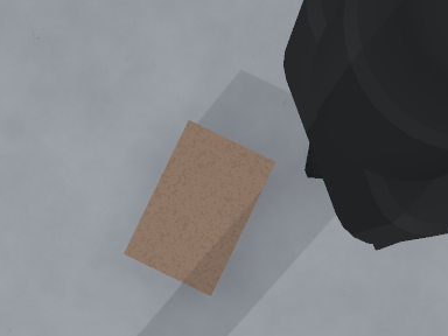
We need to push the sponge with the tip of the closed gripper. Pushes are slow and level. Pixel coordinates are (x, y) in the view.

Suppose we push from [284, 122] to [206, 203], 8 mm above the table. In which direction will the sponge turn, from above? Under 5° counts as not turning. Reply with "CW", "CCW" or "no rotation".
no rotation
